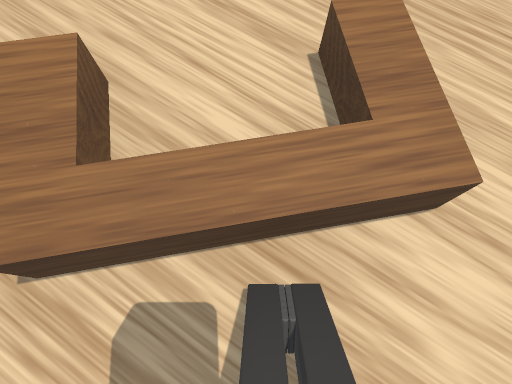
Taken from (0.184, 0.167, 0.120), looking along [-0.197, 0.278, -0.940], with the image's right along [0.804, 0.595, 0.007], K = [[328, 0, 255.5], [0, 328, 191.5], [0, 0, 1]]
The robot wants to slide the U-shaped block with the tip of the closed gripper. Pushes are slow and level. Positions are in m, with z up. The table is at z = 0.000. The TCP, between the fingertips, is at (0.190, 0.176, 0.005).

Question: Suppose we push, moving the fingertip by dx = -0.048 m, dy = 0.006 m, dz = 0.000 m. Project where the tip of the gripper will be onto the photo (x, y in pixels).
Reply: (185, 203)

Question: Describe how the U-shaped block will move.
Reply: It slides, and turns clockwise by about 15° (seen from above).

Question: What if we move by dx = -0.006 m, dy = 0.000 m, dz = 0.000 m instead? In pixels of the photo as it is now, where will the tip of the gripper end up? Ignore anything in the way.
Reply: (268, 288)
